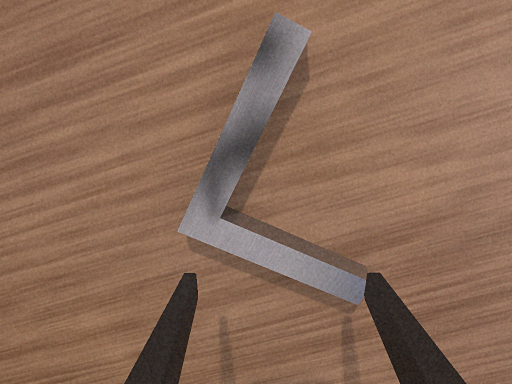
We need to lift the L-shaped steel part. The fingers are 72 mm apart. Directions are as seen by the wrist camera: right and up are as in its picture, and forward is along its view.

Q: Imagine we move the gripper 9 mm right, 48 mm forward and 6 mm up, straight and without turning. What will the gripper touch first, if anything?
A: The L-shaped steel part

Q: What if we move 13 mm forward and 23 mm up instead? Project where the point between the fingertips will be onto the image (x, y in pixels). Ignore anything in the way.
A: (279, 228)

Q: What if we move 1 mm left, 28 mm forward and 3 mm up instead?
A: (274, 264)

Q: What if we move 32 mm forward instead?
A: (276, 267)
